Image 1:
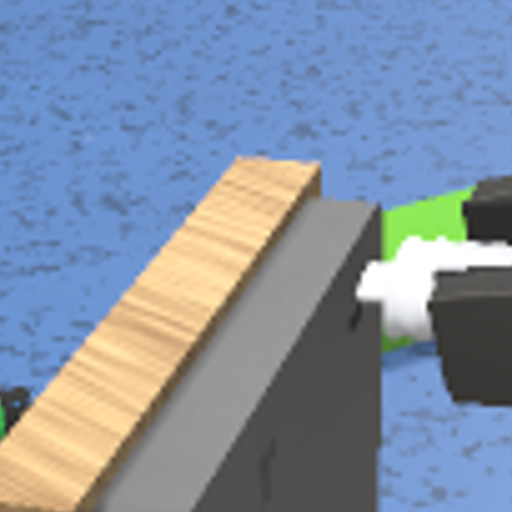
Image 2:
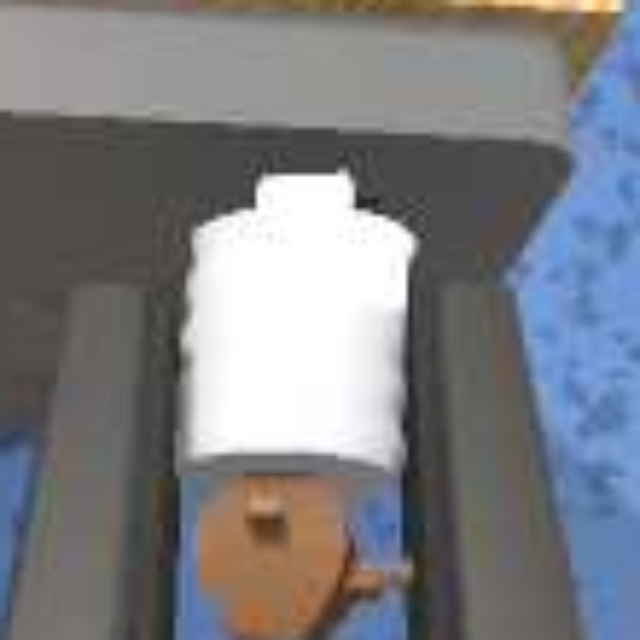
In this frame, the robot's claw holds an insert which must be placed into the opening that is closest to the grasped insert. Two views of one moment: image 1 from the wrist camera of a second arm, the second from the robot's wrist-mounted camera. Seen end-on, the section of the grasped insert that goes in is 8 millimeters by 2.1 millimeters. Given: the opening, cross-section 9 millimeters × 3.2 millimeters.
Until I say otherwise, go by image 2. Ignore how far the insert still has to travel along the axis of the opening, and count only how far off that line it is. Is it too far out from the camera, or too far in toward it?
Too far in toward the camera, 8.4 mm.

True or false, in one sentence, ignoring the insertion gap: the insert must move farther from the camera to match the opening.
True, it must move farther from the camera.

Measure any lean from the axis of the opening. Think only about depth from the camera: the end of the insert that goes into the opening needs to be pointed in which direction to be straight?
Toward the camera

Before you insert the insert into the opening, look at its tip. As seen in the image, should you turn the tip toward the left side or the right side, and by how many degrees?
The left side, 5 degrees

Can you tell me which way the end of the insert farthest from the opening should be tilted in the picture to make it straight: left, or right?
Right

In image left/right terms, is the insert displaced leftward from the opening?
Yes
